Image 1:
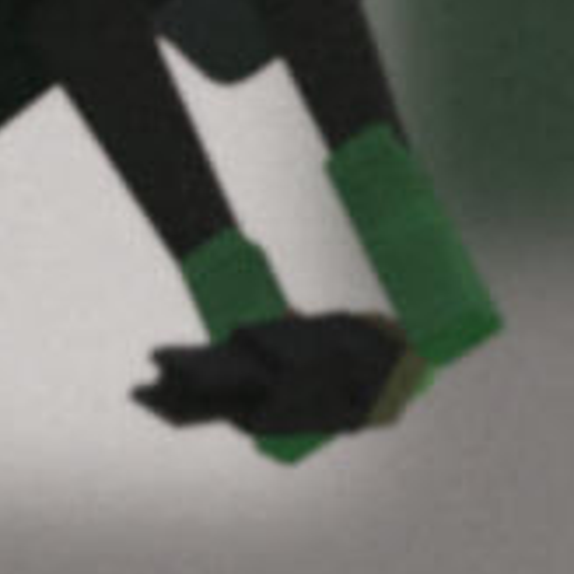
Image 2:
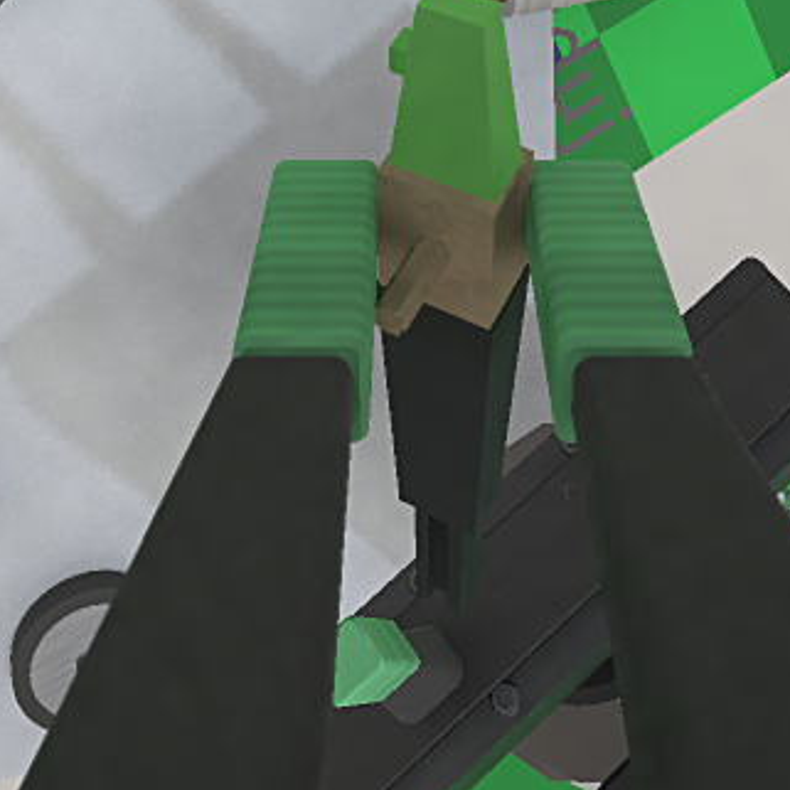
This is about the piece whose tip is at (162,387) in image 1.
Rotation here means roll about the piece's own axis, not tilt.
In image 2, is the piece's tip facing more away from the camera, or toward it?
away
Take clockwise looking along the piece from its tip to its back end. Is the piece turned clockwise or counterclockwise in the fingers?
counterclockwise
